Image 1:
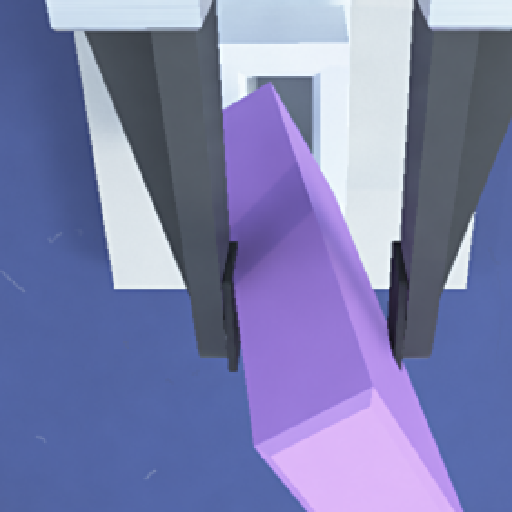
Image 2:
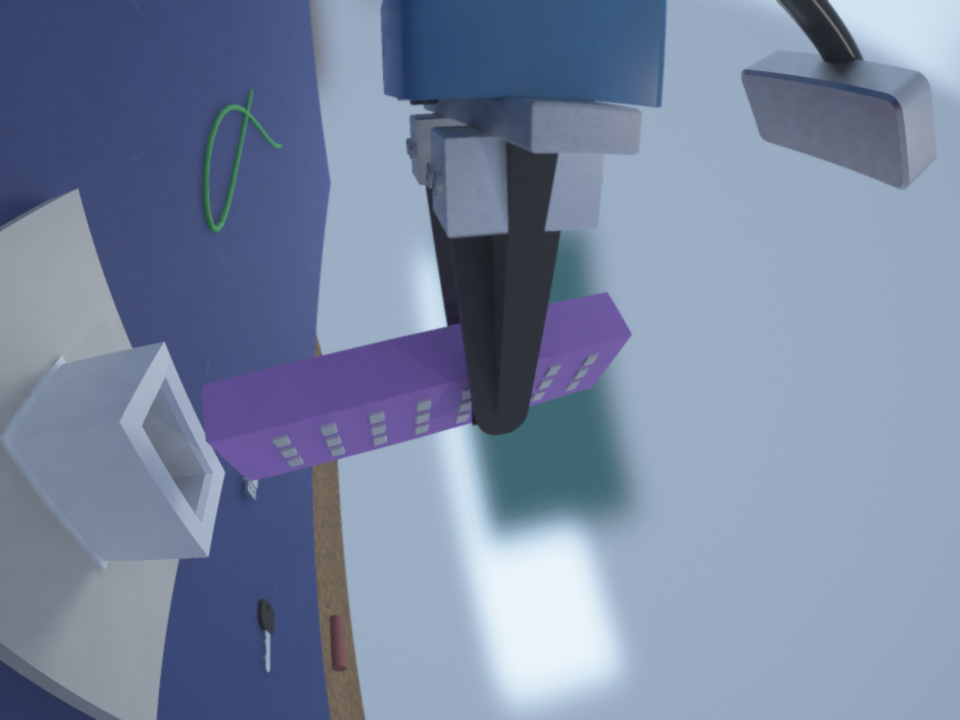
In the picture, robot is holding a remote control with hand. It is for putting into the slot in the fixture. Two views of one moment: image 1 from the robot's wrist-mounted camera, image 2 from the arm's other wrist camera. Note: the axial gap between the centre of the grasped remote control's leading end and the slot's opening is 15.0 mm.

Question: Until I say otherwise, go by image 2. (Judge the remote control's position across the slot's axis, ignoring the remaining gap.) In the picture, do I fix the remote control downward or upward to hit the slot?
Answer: Fix it downward in the picture.
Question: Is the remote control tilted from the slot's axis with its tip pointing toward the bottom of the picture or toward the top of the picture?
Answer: Down
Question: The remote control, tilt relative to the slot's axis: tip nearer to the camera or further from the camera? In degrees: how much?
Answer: Nearer, 7 degrees
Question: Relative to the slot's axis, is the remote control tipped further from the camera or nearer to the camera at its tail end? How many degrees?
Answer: Further, 7 degrees
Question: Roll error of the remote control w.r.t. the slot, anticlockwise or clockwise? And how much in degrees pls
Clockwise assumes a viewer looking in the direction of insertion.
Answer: Anticlockwise, 28 degrees
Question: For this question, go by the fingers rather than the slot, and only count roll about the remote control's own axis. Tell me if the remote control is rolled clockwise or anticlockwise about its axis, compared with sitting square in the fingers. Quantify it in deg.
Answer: Anticlockwise, 28 degrees
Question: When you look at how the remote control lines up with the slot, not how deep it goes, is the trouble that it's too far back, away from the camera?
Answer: No
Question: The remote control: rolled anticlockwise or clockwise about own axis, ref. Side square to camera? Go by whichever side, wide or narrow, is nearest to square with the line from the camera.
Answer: Clockwise
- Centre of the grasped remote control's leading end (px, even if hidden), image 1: [275, 153]
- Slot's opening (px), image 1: [280, 143]
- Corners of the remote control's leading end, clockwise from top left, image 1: [220, 114], [267, 87], [326, 188], [282, 212]
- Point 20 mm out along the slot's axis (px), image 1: [277, 174]
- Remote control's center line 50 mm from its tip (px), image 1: [303, 253]
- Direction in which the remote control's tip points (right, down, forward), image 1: [-0.14, -0.53, 0.84]
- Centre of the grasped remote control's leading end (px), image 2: [223, 438]
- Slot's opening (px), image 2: [181, 452]
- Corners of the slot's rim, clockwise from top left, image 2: [165, 385], [210, 473], [200, 515], [146, 426]
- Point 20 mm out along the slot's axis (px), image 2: [245, 444]
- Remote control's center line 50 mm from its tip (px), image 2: [402, 393]
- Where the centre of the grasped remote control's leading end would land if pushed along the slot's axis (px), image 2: [176, 445]
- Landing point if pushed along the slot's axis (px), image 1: [277, 130]
